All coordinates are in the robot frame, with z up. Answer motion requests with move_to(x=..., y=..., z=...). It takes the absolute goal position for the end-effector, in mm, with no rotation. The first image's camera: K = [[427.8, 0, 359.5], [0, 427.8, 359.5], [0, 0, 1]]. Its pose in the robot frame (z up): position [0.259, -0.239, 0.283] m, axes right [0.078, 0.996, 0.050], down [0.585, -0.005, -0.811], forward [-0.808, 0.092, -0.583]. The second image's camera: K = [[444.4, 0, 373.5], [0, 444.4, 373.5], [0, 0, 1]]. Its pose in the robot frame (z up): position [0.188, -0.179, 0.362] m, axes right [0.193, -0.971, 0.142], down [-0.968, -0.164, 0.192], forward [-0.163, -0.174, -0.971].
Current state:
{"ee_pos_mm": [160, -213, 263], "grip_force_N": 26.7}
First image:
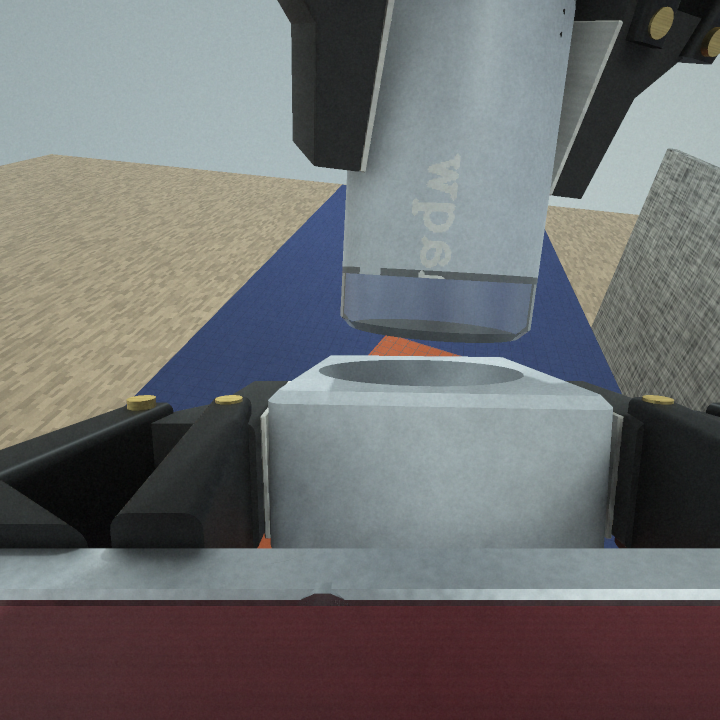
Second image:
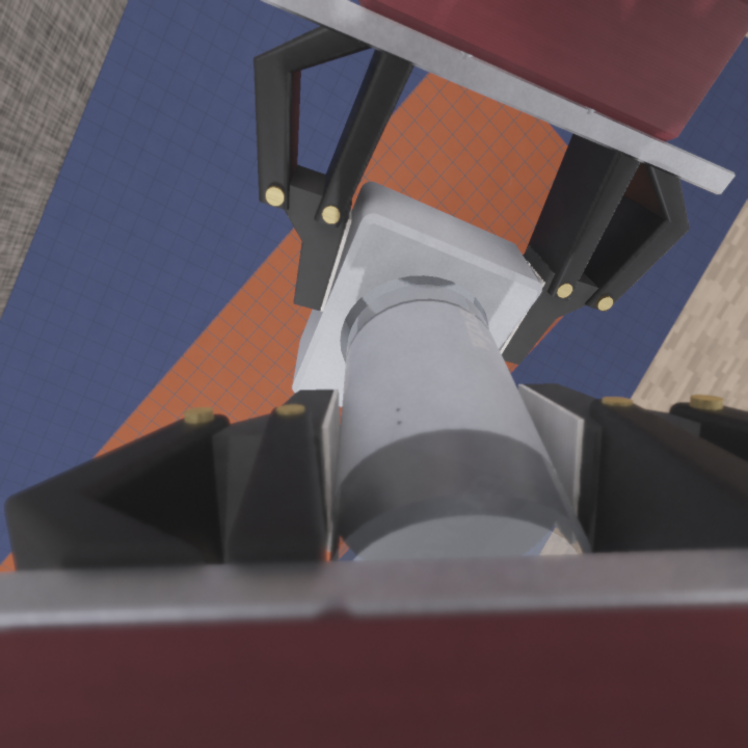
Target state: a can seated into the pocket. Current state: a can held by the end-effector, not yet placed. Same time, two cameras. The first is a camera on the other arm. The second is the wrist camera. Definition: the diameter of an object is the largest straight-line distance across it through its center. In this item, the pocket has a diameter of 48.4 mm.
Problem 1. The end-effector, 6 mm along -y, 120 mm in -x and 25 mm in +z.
move_to(x=40, y=-219, z=288)
